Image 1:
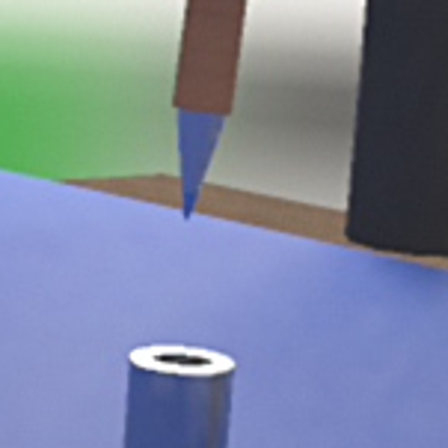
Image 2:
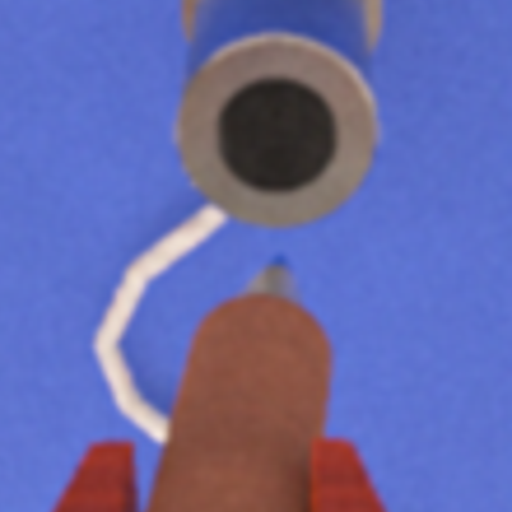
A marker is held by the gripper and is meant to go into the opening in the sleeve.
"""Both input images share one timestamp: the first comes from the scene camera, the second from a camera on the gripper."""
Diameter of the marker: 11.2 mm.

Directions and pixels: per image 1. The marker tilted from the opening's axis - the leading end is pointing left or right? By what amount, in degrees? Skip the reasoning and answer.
4 deg left
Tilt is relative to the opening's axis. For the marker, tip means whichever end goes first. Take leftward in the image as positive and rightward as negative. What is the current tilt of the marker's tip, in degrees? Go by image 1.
4°
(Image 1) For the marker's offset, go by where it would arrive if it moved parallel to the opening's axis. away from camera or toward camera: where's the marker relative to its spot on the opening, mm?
away from camera, 2 mm
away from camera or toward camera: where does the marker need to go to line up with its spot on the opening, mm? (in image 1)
toward camera, 2 mm
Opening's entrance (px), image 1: (182, 359)
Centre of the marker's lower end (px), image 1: (186, 218)
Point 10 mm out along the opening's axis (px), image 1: (186, 307)
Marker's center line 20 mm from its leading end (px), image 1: (201, 109)
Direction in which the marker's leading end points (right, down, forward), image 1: [-0.13, 0.95, 0.29]
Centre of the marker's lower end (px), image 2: (280, 259)
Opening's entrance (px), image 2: (276, 136)
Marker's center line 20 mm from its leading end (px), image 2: (261, 359)
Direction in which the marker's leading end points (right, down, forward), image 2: [0.05, -0.46, 0.89]
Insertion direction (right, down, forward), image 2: [-0.01, -0.47, 0.89]
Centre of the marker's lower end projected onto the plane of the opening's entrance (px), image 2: (283, 155)
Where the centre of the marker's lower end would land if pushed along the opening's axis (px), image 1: (175, 357)
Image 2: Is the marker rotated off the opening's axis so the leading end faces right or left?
Right
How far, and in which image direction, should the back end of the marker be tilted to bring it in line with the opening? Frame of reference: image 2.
4° to the right
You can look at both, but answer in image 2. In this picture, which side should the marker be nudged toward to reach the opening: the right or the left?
It should be nudged toward the left.
